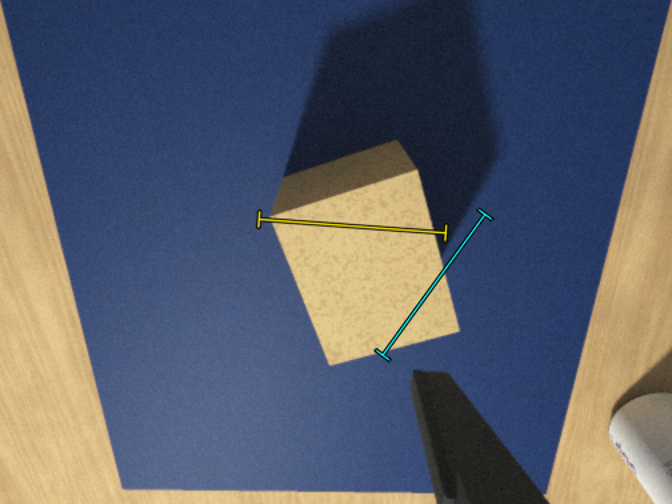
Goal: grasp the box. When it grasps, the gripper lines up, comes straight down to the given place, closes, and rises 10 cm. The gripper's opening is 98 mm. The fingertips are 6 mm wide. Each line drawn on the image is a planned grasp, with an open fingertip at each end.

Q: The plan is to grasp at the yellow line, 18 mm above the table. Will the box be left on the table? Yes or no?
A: No
